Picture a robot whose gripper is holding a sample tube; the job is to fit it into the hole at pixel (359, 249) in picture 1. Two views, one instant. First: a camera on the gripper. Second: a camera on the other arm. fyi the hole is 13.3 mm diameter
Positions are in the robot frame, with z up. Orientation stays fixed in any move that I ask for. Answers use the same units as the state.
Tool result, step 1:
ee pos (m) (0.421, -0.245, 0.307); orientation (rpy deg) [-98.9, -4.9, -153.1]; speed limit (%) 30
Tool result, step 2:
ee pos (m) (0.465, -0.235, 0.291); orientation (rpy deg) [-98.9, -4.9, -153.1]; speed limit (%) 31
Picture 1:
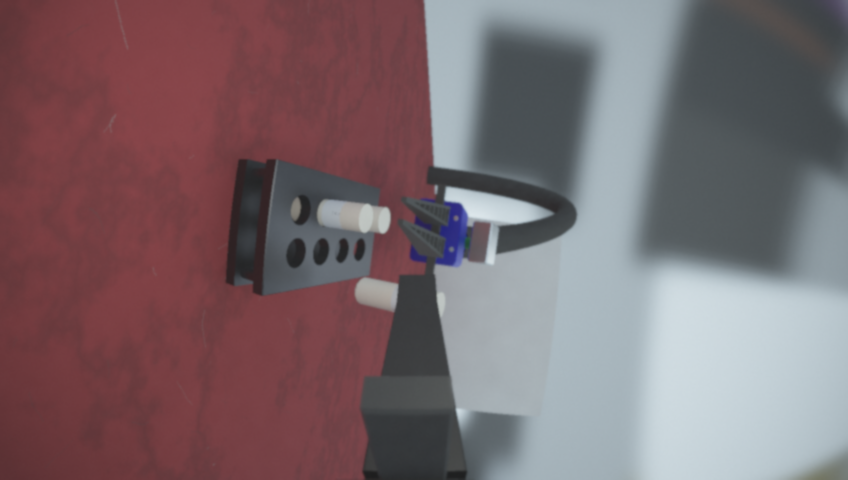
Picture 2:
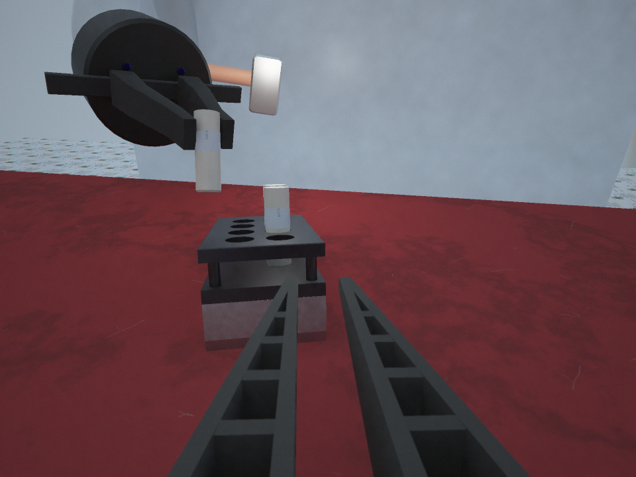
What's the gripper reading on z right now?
0.291 m

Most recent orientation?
[-98.9, -4.9, -153.1]

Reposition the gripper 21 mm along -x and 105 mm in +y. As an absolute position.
(0.444, -0.130, 0.291)
